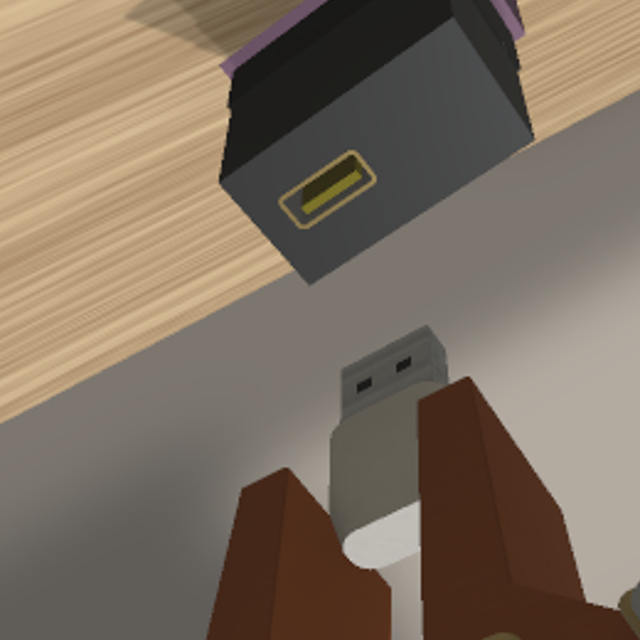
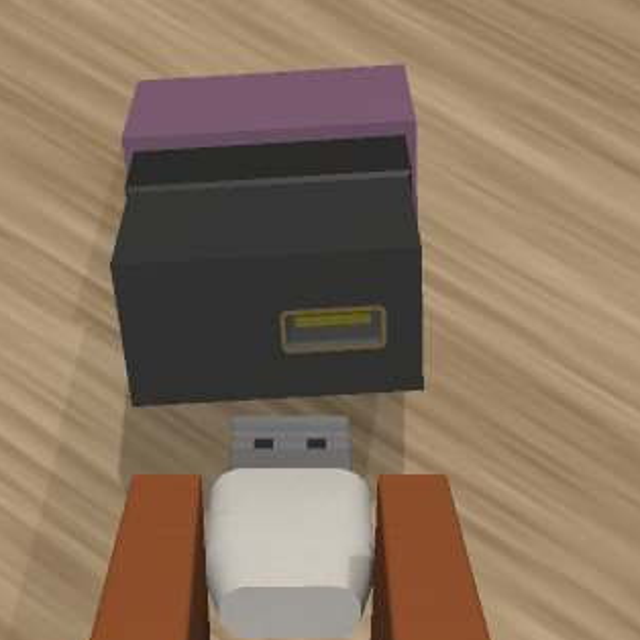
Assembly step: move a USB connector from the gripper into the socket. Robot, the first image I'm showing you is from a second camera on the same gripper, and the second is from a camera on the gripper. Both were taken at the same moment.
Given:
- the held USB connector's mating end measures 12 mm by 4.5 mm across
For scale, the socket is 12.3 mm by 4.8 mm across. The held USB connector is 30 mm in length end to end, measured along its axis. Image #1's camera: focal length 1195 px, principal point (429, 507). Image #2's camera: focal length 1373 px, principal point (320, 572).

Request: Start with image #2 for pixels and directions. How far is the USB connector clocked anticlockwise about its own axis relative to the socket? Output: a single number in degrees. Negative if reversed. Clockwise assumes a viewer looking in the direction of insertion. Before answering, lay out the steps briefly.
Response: Across its leading end, its midline runs from (232, 433) to (348, 433)
Matched to the socket, that would run from (232, 436) to (348, 430)
So it's rolled about 4° clockwise
Answer: -4

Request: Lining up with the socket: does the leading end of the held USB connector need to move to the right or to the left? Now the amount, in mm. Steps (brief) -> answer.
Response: Leading end at (290, 433), socket at (333, 329)
Gap along the axis ≈ 36.6 mm
Pushed straight in, it lands at (290, 281)
Its miss has a component of 41.7 px to the left
Scale that way ≈ 7.89 px/mm
Offset = 41.7 / 7.89 = 5.3 mm
Answer: 5.3 mm right

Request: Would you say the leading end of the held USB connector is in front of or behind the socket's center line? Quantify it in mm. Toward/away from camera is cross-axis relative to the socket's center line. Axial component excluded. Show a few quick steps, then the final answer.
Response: Image #2: leading end at (290, 433), socket at (333, 329)
Image #1: leading end at (393, 359), socket at (327, 190)
Let g be the gap along the axis, d the offset away from image #2's camera, and s the offset to the right in image #2
s ≈ -5.3 mm
In image #2 it looks 10.3 mm out along the axis: 0.45 g + 0.89 d + 0.03 s = 10.3
In image #1 it looks 18.8 mm out along the axis: 0.46 g - 0.71 d + 0.54 s = 18.8
Solving: g = 36.6 mm, d = -6.8 mm
Answer: 6.8 mm in front
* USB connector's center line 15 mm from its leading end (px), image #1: (396, 439)
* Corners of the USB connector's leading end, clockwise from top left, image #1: (339, 368), (427, 322), (446, 350), (360, 394)
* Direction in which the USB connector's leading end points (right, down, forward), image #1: [-0.05, -0.67, 0.74]
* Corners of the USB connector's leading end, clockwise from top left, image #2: (232, 414), (348, 414), (347, 451), (233, 451)
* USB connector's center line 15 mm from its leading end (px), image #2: (290, 515)
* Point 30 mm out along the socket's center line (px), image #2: (340, 453)
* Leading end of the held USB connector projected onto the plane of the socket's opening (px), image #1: (386, 208)

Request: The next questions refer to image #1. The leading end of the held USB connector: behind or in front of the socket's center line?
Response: Behind

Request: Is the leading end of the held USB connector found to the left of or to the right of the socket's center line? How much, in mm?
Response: 8.2 mm right

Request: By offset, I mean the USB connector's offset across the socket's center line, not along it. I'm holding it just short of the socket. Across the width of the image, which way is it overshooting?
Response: To the right.
